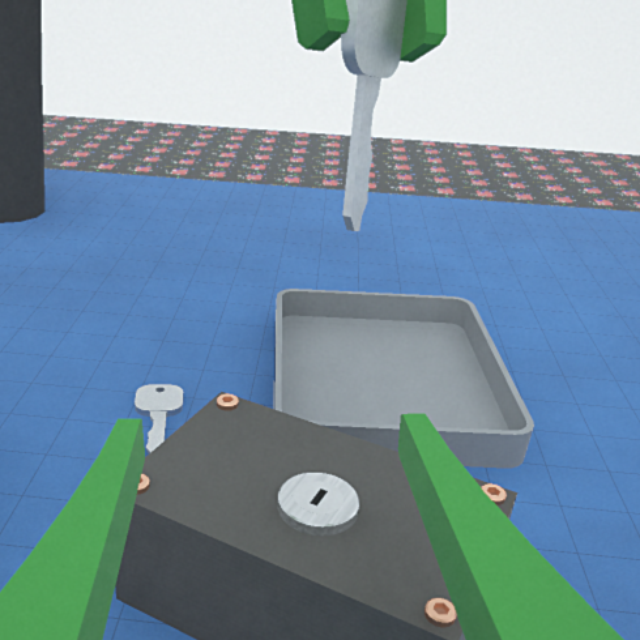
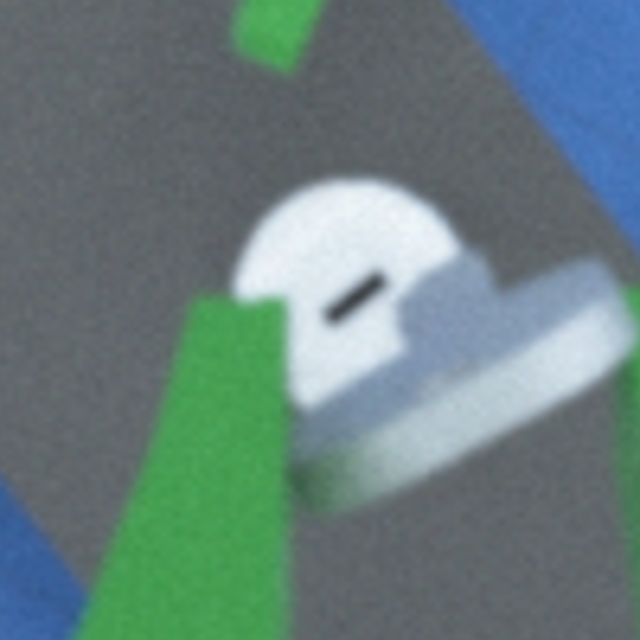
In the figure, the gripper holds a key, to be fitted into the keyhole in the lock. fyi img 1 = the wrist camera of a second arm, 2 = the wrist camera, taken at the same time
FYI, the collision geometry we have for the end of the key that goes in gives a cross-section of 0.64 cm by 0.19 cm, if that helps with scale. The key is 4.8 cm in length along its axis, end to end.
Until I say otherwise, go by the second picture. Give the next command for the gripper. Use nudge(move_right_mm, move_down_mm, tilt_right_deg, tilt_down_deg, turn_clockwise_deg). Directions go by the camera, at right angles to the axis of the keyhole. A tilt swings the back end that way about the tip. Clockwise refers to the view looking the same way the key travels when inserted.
nudge(2.2, -1.8, 6, -11, -8)
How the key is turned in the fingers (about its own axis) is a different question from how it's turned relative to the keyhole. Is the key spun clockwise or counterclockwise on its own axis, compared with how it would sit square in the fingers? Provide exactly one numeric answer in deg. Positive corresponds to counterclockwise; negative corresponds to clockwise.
+27.8
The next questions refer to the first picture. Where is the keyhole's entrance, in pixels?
(318, 497)
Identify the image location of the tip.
(353, 230)
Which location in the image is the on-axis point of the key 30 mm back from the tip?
(370, 69)
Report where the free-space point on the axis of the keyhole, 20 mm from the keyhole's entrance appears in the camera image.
(325, 432)
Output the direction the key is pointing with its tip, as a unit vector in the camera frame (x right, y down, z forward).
[-0.07, 0.94, 0.35]
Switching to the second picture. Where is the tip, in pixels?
(438, 280)
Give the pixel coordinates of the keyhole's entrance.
(355, 298)
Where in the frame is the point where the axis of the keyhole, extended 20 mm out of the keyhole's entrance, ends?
(382, 287)
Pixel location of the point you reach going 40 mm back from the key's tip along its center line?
(458, 390)
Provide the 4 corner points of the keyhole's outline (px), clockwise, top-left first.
(317, 312), (378, 265), (393, 285), (332, 331)
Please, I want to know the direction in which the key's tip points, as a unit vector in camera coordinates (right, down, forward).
[-0.02, -0.11, 0.99]
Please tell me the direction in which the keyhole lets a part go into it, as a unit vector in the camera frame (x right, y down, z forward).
[-0.13, 0.08, 0.99]
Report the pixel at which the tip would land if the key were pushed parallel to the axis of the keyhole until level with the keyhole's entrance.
(329, 318)
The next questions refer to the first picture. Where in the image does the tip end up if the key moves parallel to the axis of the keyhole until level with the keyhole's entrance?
(323, 490)
